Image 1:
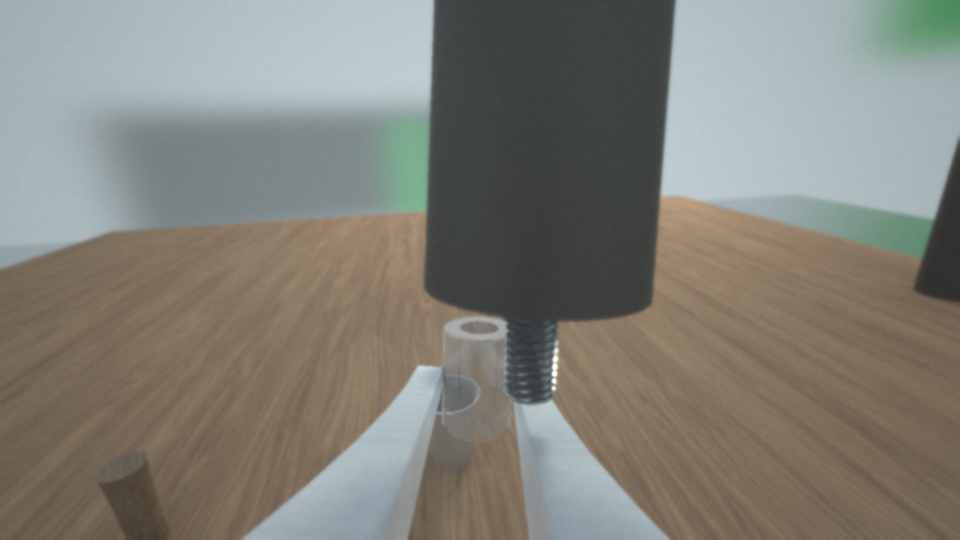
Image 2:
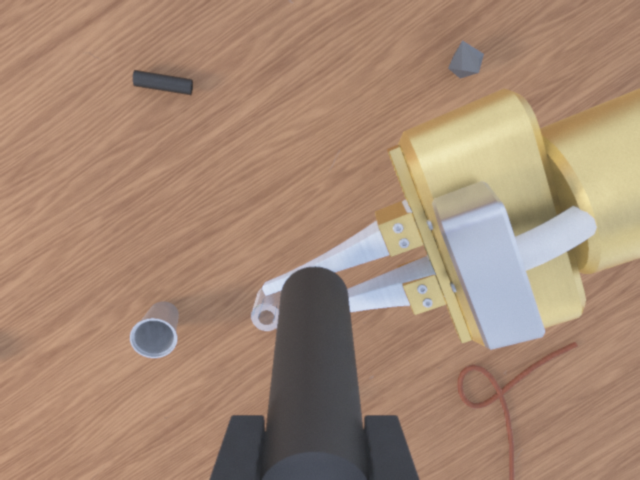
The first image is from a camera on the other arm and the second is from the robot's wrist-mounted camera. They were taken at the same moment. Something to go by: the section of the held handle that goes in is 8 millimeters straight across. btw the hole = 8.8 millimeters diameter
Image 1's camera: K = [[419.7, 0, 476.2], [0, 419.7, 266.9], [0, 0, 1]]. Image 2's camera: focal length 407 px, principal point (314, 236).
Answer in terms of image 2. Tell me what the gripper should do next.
Move the held handle 22.3 mm to the left and 23.1 mm away from the viewer. Then guide it straight in.
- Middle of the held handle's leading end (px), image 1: (528, 393)
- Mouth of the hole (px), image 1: (479, 327)
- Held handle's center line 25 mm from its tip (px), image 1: (537, 231)
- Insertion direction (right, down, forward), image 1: [-0.03, 0.98, 0.19]
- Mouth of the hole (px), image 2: (266, 317)
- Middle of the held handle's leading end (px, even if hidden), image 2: (314, 283)
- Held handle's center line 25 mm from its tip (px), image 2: (314, 306)
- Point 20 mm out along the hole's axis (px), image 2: (261, 338)
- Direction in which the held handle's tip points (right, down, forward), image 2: [0.00, -0.30, 0.95]
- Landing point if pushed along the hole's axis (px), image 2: (314, 282)
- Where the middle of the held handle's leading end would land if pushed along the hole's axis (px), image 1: (528, 396)
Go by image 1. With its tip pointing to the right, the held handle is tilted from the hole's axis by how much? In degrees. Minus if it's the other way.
0
